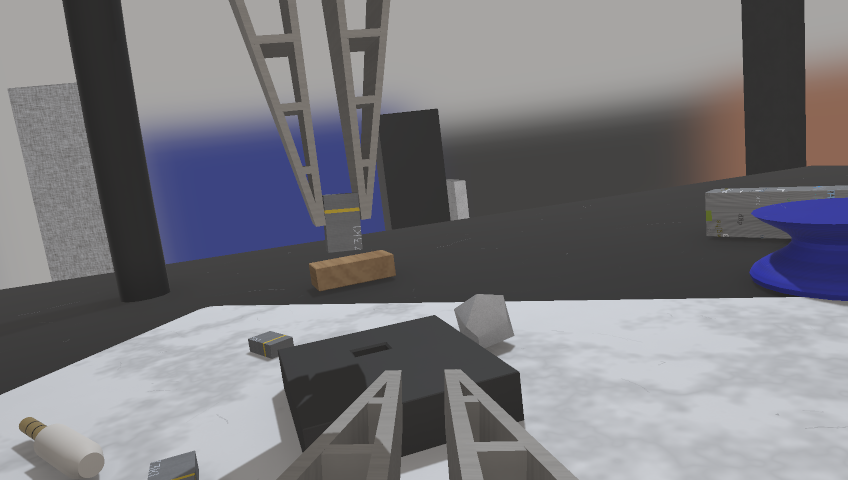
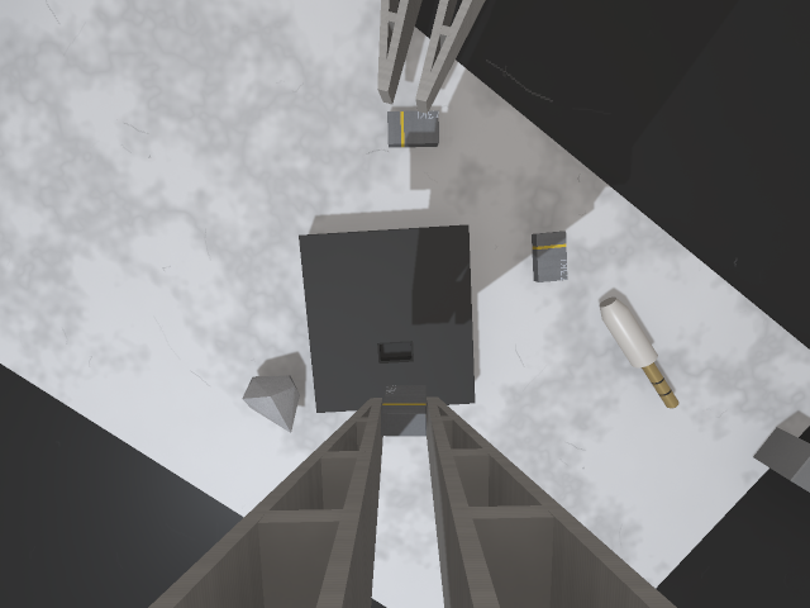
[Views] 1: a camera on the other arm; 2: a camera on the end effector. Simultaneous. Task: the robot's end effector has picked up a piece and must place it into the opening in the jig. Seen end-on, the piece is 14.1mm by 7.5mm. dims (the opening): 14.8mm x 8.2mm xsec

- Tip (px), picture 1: (344, 250)
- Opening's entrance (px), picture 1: (370, 349)
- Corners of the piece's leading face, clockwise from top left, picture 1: (326, 250), (359, 247), (362, 249), (328, 252)
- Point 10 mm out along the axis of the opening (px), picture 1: (367, 326)
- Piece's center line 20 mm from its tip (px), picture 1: (340, 202)
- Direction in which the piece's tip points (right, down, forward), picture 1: [0.07, 0.99, 0.12]
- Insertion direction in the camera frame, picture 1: [0.12, 0.98, 0.16]
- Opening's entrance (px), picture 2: (395, 352)
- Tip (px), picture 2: (406, 394)
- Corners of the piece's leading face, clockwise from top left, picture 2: (387, 384), (426, 384), (426, 404), (387, 404)
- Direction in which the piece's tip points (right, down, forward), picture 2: [0.05, -0.19, 0.98]
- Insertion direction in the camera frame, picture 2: [-0.01, -0.16, 0.99]
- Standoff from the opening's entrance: 43.4 mm
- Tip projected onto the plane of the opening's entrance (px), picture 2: (405, 359)
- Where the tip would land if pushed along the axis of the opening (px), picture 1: (358, 349)
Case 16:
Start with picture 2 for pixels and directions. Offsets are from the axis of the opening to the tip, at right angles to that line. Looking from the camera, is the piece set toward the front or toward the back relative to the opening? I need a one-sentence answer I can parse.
It is set toward the back.
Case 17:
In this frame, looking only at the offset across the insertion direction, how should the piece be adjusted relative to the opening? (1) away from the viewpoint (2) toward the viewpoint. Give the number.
2
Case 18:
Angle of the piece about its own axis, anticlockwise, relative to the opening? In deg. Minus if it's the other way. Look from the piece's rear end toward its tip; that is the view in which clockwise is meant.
-3
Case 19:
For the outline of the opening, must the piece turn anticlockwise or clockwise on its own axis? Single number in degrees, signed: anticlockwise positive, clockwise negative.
3
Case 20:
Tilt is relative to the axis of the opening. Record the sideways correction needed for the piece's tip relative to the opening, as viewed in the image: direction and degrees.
Left, 3°
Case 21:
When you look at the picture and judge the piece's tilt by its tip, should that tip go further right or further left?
The tip should go further left.
